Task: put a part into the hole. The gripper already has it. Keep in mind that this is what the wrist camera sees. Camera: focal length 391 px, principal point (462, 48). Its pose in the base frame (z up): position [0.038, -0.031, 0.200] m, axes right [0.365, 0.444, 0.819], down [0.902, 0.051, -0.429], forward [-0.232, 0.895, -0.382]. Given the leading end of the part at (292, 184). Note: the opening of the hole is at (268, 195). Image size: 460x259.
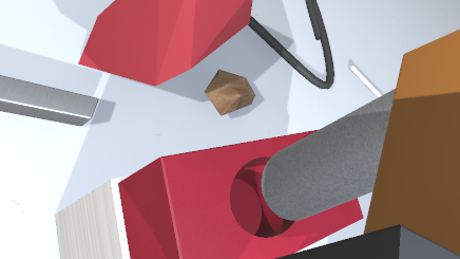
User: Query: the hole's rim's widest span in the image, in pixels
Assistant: 81

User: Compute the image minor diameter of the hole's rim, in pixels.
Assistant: 72

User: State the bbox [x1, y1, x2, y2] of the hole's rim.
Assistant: [230, 156, 302, 237]

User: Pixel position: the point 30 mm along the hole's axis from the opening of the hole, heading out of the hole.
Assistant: (327, 168)

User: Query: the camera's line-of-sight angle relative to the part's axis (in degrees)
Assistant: 36

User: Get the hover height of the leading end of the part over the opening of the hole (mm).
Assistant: 12

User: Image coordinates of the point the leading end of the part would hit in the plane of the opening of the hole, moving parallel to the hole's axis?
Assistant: (269, 194)

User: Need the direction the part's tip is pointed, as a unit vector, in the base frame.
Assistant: [0.00, 0.06, -1.00]

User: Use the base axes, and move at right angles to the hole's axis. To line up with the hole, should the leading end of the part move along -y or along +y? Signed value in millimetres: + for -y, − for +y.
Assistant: 0

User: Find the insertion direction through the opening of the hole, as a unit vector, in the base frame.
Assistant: [0.00, 0.00, -1.00]

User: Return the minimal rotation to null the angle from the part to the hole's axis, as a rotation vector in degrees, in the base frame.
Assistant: [-3, 0, 0]

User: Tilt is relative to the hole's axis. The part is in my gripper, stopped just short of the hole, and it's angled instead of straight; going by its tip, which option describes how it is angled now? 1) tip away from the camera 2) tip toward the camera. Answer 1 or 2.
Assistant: 1

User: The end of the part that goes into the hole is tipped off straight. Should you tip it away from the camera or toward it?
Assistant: toward
